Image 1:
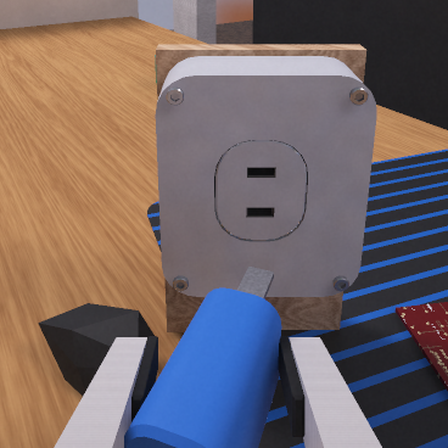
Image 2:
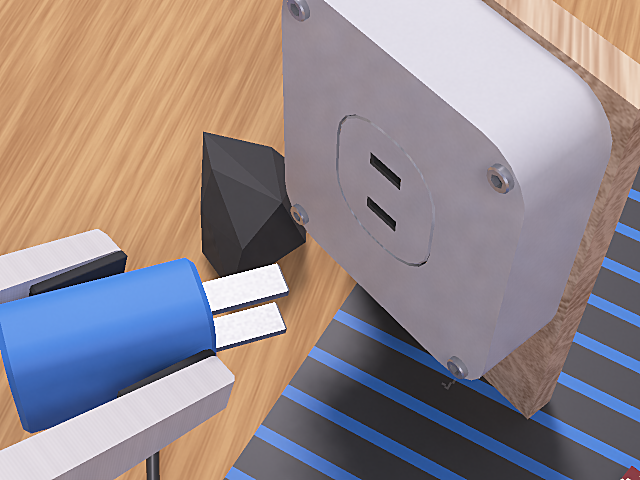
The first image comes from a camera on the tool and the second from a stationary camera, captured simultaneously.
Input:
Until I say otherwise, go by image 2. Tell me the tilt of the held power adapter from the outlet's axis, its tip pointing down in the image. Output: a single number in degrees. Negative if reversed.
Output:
19
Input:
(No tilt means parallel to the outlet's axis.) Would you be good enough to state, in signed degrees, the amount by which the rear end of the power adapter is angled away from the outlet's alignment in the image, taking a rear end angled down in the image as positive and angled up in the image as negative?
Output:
-19°
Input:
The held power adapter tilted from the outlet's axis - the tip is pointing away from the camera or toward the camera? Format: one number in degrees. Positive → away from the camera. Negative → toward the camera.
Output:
-7
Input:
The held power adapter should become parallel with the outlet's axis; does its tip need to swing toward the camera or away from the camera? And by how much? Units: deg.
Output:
7° away
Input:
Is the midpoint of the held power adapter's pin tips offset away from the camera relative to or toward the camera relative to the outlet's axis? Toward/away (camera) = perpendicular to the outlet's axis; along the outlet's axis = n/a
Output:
Away
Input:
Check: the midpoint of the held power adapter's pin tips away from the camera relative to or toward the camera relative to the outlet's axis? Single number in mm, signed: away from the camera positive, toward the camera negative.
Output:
13.9
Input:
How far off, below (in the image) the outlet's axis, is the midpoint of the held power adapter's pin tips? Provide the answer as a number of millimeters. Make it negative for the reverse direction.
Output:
5.4
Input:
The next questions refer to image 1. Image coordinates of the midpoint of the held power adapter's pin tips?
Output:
[260, 293]
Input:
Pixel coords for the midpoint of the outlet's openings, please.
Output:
[260, 192]
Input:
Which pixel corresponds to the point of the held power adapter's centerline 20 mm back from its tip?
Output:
[235, 353]
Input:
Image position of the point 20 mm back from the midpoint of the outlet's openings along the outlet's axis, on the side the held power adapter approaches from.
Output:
[267, 235]
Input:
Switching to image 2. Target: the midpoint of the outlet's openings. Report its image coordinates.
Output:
[383, 193]
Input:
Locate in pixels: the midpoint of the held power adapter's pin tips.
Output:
[283, 298]
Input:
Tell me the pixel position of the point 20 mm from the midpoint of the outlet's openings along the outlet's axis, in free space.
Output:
[298, 251]
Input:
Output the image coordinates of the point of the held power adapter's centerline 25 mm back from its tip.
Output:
[151, 333]
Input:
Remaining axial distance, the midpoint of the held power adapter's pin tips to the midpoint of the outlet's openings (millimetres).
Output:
22.4 mm
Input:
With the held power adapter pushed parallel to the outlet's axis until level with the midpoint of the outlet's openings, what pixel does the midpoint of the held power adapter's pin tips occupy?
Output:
[373, 235]
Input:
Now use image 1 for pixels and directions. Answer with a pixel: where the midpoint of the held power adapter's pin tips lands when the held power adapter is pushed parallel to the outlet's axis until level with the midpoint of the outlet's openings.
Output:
[254, 238]
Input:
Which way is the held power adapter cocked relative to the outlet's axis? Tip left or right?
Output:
Right
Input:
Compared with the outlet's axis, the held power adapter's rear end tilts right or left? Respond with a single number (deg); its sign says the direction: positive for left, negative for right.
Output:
20
